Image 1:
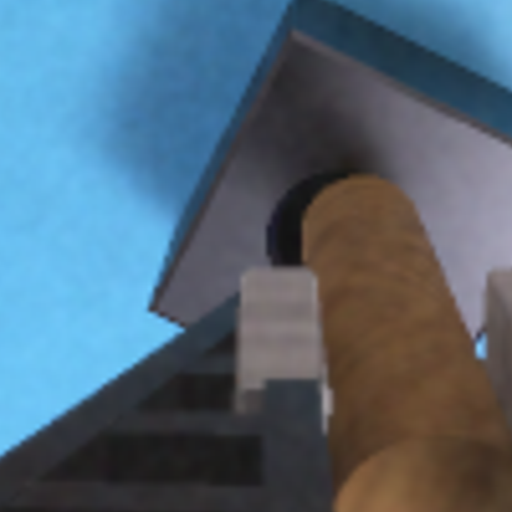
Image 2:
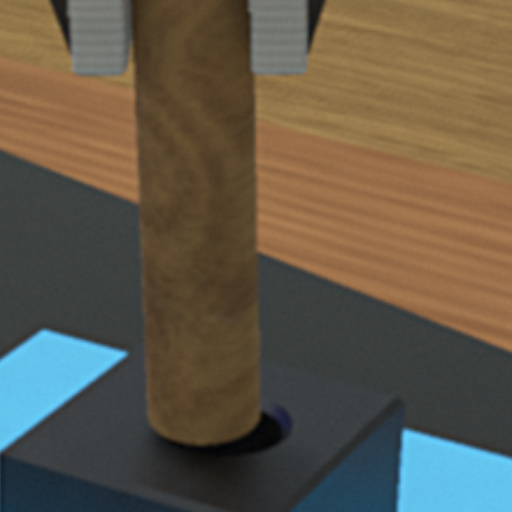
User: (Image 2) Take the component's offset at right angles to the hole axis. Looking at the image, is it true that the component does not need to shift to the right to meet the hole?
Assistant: No
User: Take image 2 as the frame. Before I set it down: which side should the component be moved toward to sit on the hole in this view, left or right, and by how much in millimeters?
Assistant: Right, 2.5 millimeters
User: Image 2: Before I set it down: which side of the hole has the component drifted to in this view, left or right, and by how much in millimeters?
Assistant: Left, 2.5 millimeters
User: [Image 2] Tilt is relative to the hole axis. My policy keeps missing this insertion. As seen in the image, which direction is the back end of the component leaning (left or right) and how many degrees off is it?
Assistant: Left, 3 degrees
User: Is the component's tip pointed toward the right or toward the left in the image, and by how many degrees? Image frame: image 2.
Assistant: Toward the right, 3°
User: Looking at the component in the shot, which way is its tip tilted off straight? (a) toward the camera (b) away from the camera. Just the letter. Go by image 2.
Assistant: b
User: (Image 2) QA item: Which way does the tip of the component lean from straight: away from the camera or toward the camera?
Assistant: The tip leans 4° away from the camera.
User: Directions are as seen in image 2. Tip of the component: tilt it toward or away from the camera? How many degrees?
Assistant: Toward, 4°
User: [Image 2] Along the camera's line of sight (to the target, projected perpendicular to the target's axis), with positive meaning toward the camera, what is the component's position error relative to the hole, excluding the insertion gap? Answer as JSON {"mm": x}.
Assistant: {"mm": 1.4}
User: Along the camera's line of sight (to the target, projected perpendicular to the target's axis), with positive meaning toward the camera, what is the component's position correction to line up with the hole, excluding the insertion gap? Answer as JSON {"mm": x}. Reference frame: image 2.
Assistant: {"mm": -1.4}
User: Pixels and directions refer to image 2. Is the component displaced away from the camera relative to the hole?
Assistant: No
